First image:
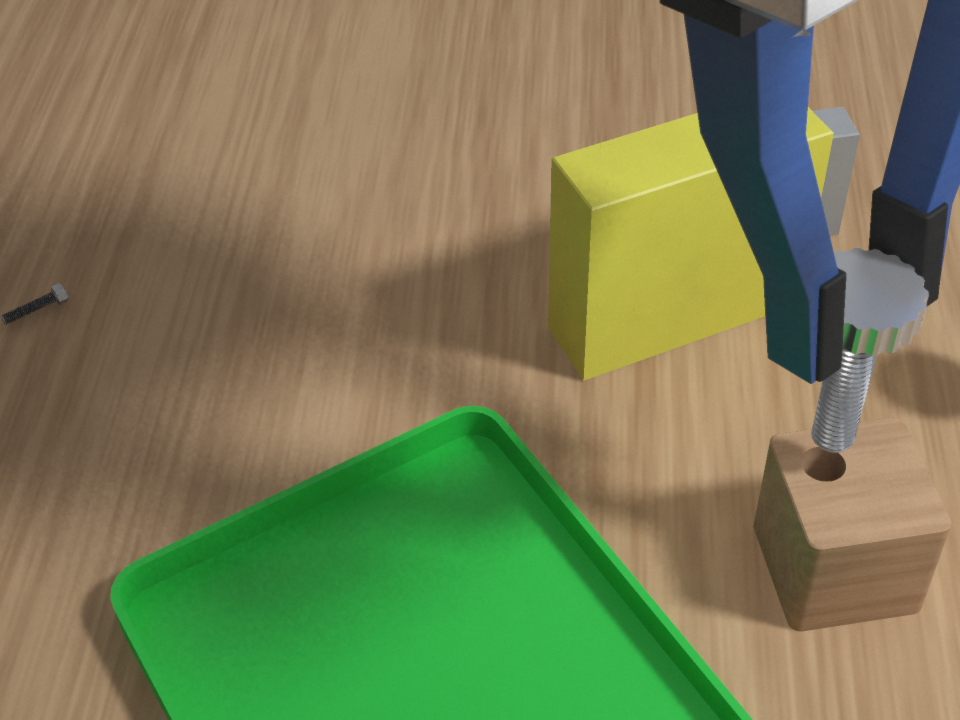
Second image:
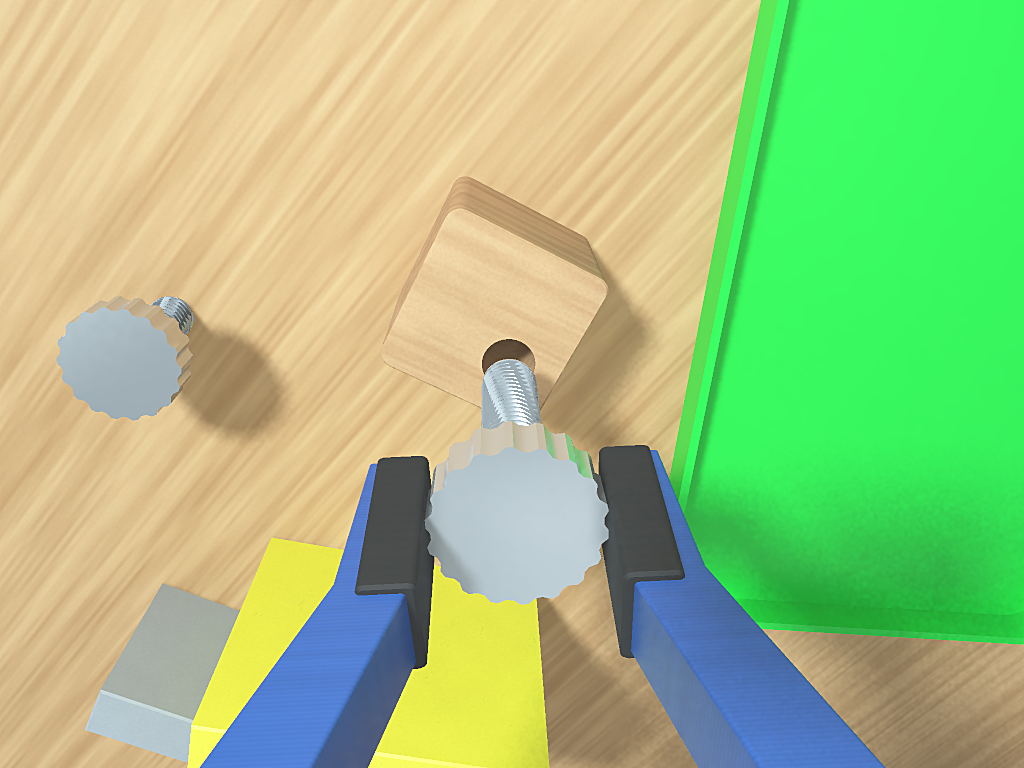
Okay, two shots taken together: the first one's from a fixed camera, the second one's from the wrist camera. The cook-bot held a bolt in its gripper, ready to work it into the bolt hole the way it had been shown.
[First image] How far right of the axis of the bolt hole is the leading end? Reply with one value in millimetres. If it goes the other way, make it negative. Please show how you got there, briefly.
Leading end at [832, 436], bolt hole at [823, 464]
Gap along the axis ≈ 12.5 mm
Pushed straight in, it lands at [825, 465]
Its miss has a component of 2.4 px right
Scale that way ≈ 3.69 px/mm
Offset = 2.4 / 3.69 = 0.7 mm
Answer: 0.7
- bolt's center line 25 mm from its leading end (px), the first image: [847, 375]
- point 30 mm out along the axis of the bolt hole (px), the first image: [840, 393]
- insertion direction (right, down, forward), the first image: [0.02, 0.68, 0.73]
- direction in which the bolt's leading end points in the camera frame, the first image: [0.02, 0.68, 0.73]
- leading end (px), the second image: [509, 382]
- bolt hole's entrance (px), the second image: [508, 364]
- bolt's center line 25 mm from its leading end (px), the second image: [512, 435]
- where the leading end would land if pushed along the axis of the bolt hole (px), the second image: [508, 361]
